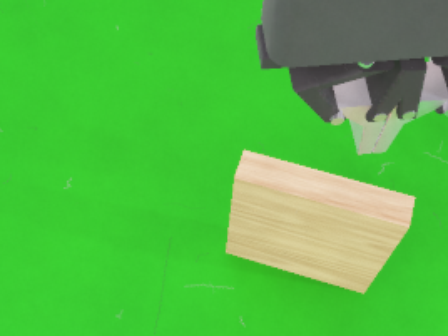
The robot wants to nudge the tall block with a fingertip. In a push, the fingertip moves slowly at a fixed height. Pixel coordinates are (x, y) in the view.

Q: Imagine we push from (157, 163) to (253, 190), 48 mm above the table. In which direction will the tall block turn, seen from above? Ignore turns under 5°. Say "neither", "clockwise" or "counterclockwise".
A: neither
